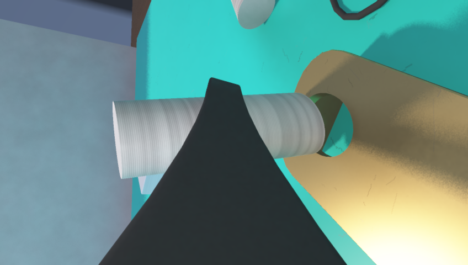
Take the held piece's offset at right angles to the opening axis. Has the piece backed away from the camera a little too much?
Yes

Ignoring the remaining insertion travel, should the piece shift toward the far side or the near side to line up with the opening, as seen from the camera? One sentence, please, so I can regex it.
It should shift toward the near side.

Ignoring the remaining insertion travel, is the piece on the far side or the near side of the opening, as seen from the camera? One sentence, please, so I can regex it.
It is on the far side.

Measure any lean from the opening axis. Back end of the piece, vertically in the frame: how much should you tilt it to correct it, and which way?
11°, up

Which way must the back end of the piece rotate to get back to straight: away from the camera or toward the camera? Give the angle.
Toward the camera, 4°

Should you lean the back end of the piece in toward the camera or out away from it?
toward

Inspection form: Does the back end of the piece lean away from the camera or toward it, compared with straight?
The back end leans 4° away from the camera.

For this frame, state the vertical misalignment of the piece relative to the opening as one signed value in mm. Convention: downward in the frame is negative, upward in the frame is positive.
-0.8 mm

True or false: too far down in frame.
True
